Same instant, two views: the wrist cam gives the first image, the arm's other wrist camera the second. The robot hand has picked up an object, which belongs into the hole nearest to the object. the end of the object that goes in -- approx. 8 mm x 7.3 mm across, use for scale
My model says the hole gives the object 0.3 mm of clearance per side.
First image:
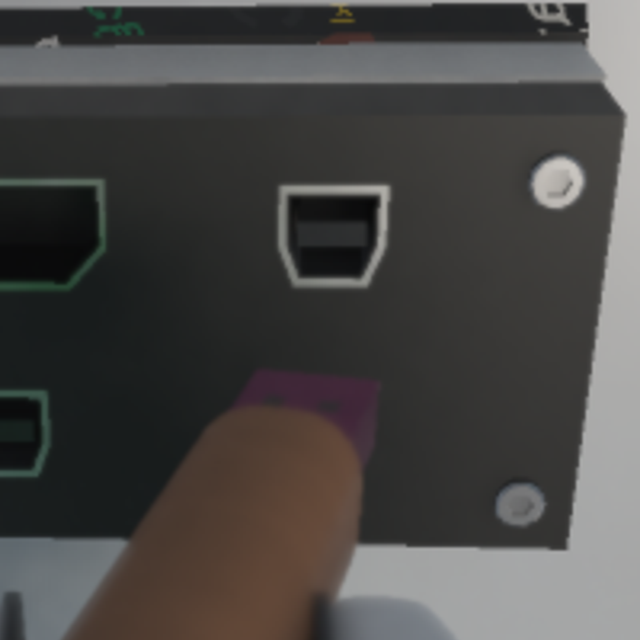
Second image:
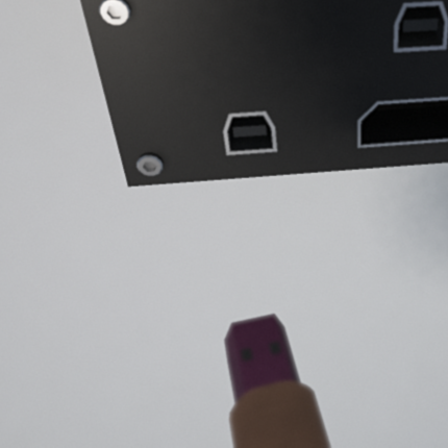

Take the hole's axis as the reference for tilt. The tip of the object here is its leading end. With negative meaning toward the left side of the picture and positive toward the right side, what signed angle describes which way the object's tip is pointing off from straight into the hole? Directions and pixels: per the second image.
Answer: -10°
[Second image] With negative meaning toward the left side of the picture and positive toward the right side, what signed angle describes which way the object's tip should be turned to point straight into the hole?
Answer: +10°
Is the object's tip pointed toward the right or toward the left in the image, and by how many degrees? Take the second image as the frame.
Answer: Toward the left, 10°
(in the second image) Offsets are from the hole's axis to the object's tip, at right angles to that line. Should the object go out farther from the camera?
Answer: No
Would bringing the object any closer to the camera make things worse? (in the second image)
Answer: No
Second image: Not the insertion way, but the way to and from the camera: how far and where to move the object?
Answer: 0.9 mm closer to the camera
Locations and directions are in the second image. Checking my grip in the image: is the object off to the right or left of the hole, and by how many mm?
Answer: Right, 1.0 mm
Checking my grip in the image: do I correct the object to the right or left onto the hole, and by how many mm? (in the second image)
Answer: Left, 1.0 mm
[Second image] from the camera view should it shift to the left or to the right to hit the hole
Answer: to the left
